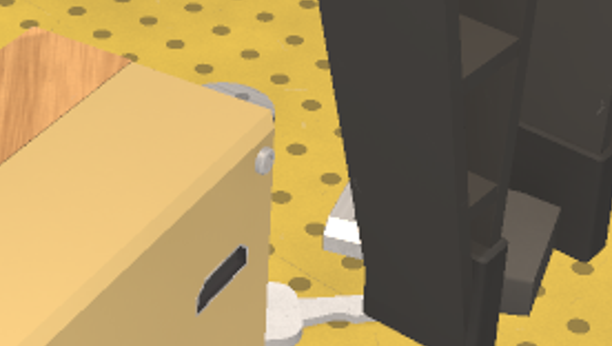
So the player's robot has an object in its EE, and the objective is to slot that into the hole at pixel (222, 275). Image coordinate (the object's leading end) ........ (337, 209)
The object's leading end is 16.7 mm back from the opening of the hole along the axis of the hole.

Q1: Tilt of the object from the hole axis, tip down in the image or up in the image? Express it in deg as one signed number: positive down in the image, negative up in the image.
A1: 6
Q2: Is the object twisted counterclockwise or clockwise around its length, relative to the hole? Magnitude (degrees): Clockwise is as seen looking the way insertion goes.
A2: 0 deg
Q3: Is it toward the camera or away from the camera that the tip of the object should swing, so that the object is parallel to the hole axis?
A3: away
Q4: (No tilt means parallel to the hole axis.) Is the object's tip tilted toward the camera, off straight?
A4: Yes.
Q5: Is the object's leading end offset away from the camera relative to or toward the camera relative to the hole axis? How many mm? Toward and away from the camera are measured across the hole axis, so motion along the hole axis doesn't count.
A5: toward, 7.6 mm
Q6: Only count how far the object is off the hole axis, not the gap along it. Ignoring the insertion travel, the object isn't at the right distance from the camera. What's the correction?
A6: Move it farther from the camera.
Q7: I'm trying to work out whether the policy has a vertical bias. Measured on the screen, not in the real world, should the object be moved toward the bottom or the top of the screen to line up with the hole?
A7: Bottom
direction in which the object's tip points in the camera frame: [-0.95, -0.20, 0.25]
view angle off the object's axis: 77 deg
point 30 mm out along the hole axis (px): (397, 344)
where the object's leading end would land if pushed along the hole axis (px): (239, 174)
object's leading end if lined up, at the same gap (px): (318, 313)
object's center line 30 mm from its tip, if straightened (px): (526, 278)
